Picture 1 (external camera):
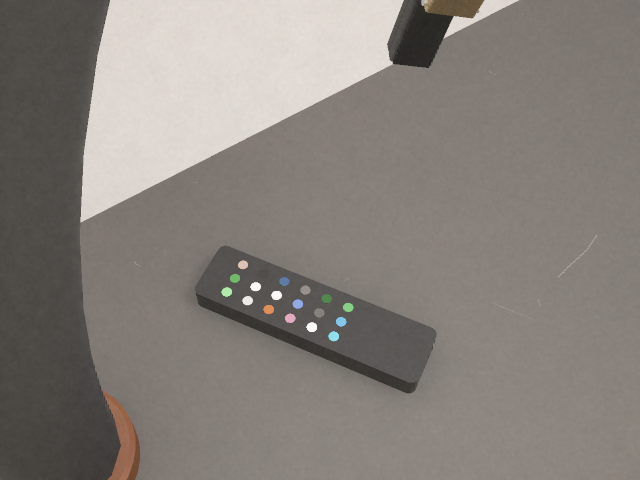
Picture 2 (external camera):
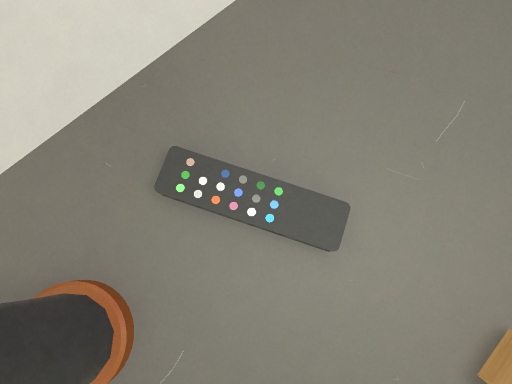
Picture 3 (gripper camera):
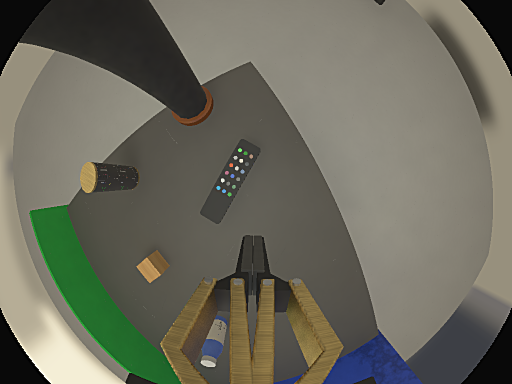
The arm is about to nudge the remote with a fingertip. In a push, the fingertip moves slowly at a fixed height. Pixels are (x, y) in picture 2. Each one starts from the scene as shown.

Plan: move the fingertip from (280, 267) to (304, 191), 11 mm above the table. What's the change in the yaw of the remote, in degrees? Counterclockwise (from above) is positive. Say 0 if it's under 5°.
31

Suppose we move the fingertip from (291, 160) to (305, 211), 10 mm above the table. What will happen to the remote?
It slides, and turns clockwise by about 20° (seen from above).

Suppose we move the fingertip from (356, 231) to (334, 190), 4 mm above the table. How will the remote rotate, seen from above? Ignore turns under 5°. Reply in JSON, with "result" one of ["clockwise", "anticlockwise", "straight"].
{"result": "anticlockwise"}

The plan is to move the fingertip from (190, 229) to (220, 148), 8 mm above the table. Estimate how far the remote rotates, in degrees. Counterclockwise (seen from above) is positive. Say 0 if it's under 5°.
-41

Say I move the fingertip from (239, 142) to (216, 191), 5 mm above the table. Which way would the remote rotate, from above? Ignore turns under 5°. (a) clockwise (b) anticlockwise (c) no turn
b

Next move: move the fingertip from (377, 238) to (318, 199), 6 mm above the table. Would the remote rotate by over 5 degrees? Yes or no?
Yes

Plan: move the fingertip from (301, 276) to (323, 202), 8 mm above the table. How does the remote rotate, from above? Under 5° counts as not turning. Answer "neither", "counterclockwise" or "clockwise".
counterclockwise

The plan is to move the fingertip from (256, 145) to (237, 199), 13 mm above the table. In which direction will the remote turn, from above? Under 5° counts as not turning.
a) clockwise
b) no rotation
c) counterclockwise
c

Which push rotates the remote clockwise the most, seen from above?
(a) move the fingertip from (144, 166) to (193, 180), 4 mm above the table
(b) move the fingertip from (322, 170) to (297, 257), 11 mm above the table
(b)

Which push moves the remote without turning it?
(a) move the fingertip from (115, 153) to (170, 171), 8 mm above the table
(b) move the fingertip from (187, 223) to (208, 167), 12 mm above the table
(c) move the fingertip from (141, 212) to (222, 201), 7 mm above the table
(a)
